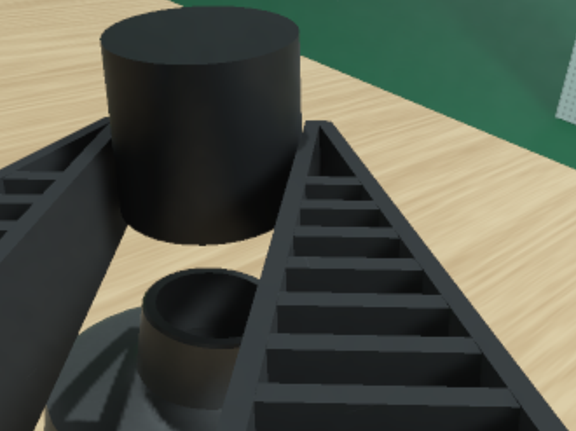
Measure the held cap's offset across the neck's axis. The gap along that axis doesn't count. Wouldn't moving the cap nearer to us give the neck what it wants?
Yes

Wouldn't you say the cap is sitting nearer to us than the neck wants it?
No

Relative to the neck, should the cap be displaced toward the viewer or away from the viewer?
Toward the viewer

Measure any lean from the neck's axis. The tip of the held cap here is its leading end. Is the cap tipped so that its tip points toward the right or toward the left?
Its tip points toward the right.

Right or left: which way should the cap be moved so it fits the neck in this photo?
right
